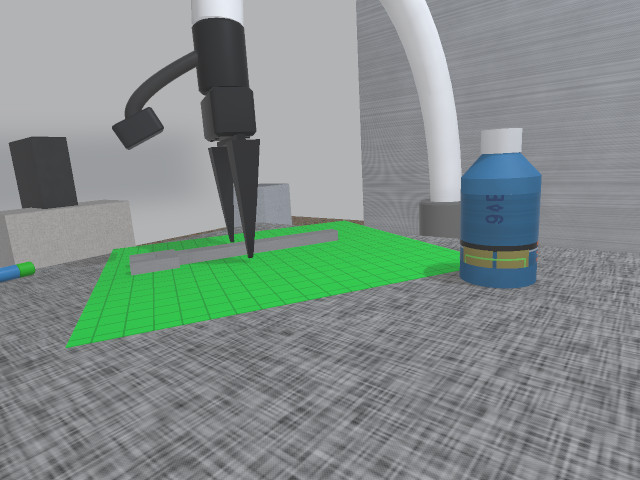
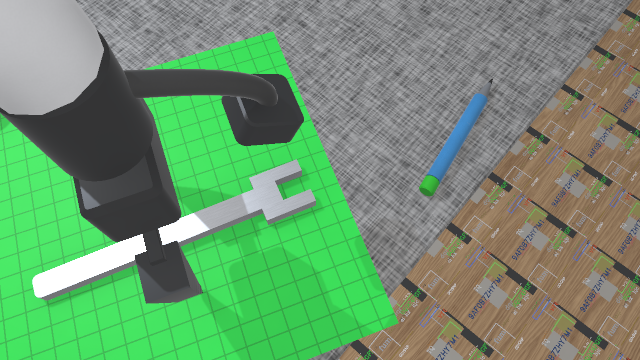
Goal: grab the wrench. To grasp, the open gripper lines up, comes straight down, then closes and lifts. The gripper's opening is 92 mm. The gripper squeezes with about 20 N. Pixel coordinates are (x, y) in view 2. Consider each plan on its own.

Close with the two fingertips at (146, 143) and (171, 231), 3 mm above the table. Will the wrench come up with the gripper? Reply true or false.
false

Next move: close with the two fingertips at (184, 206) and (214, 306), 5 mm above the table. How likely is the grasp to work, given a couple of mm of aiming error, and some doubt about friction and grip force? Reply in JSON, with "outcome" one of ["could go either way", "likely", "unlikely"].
{"outcome": "likely"}

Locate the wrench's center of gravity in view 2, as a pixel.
(190, 228)

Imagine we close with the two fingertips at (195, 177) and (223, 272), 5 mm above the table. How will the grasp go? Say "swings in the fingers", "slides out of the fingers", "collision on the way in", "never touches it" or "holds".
holds

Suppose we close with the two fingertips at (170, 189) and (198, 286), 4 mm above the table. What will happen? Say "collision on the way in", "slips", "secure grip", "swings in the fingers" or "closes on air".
secure grip

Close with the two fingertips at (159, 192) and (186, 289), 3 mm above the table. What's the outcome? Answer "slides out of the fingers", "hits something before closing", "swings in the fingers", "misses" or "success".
success

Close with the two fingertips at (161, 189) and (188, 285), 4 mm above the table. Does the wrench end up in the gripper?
Yes.

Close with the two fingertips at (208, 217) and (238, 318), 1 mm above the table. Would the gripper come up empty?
Yes

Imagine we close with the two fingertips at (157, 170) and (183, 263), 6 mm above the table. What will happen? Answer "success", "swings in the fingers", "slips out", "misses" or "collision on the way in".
success
